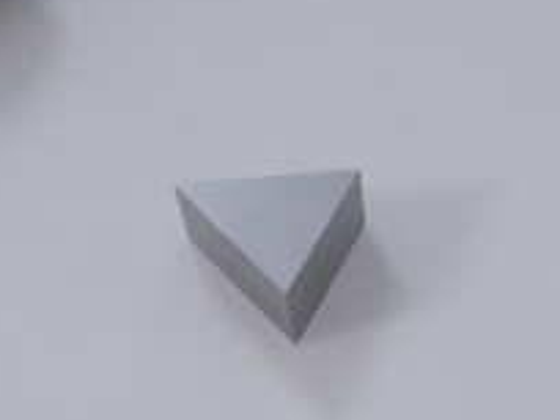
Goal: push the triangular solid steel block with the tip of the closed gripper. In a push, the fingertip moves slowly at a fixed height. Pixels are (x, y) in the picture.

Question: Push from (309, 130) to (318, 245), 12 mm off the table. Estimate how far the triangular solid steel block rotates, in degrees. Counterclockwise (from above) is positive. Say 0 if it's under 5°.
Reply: -60
